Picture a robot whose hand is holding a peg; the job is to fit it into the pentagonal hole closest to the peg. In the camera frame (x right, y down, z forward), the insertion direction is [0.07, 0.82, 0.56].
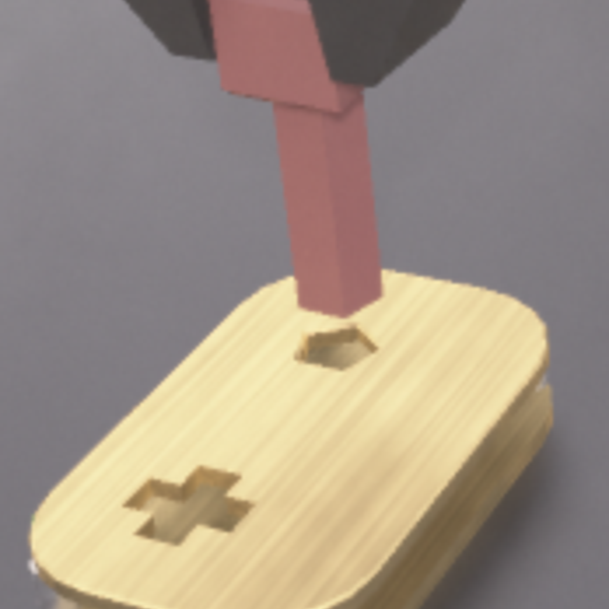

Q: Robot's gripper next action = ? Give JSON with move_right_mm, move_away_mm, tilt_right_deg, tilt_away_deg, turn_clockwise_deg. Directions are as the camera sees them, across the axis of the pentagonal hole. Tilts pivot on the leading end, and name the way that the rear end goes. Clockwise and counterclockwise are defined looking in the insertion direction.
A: {"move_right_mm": -1.0, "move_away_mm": 11.4, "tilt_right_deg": 0, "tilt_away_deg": 2, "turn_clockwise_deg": -2}
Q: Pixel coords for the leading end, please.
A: (339, 295)
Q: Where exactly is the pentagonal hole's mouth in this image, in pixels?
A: (336, 345)
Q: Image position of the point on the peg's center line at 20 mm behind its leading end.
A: (322, 141)
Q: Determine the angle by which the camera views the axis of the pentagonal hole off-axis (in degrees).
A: 58
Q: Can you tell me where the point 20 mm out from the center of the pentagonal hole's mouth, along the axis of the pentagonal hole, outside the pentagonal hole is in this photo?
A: (320, 201)
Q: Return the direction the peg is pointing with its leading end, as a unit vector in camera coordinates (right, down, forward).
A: [0.07, 0.81, 0.58]
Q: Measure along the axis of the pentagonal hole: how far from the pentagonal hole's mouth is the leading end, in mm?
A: 14 mm
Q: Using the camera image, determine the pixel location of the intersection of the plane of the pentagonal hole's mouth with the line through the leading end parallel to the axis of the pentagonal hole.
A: (350, 395)
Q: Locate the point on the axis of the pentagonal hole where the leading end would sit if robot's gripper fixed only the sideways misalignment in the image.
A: (325, 247)
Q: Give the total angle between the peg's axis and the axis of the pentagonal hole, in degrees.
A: 2
